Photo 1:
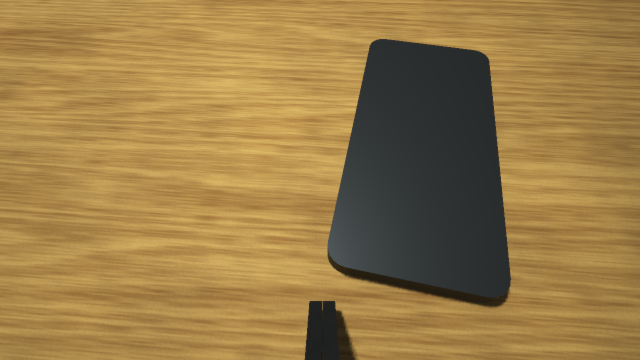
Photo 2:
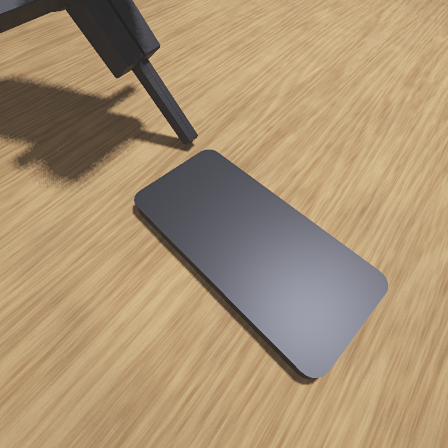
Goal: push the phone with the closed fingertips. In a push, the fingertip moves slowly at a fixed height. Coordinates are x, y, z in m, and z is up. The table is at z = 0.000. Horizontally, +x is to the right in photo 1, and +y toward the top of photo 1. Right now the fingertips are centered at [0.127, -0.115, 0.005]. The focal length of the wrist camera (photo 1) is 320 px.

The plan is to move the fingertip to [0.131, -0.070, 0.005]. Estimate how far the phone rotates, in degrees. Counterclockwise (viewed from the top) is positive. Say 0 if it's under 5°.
-10

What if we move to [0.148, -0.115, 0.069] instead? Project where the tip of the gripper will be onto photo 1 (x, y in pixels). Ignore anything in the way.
[419, 255]
